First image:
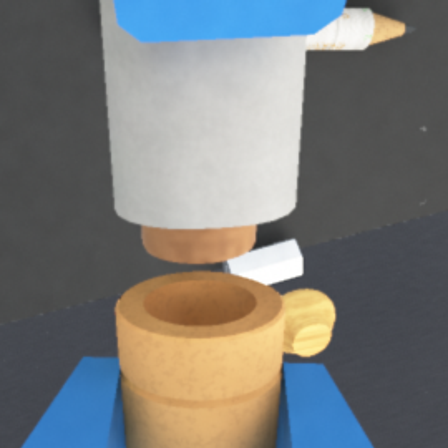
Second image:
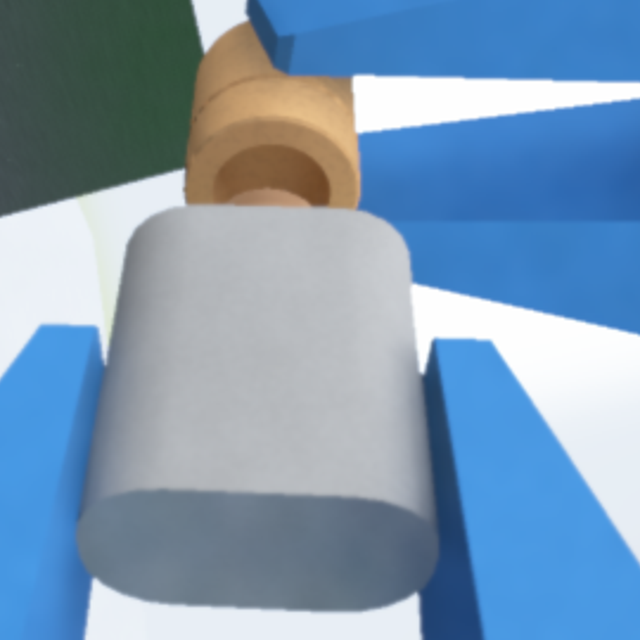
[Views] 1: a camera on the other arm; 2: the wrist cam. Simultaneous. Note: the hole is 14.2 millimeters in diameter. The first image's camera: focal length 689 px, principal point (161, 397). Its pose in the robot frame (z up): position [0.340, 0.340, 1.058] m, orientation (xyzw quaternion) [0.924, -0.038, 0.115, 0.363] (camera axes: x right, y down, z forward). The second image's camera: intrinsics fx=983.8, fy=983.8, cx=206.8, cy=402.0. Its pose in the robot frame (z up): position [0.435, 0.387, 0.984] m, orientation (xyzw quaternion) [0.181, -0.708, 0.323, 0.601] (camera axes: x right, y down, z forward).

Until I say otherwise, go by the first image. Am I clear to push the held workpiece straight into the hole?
Yes. It's lined up and straight, so guide it straight in.

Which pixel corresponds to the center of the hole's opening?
(199, 301)

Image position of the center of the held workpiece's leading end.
(198, 244)

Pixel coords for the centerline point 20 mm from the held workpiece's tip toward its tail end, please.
(197, 61)

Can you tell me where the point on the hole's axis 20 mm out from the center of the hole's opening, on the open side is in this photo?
(198, 134)

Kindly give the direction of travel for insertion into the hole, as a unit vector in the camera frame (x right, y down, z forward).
[0.03, 0.85, 0.52]

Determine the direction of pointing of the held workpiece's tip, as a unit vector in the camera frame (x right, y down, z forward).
[0.04, 0.85, 0.53]

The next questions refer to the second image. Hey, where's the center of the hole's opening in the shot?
(271, 194)

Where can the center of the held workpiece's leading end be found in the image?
(266, 234)

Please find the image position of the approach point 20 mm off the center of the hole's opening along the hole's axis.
(266, 310)

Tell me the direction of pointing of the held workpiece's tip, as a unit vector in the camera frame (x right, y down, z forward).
[0.06, -0.76, 0.65]

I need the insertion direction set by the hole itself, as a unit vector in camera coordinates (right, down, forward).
[0.06, -0.76, 0.65]

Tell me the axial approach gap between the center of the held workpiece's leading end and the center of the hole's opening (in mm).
7.3 mm

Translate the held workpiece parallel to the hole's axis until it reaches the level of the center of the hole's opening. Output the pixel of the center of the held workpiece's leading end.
(268, 194)

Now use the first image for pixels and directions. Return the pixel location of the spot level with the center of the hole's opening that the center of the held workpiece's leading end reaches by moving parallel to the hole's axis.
(199, 300)
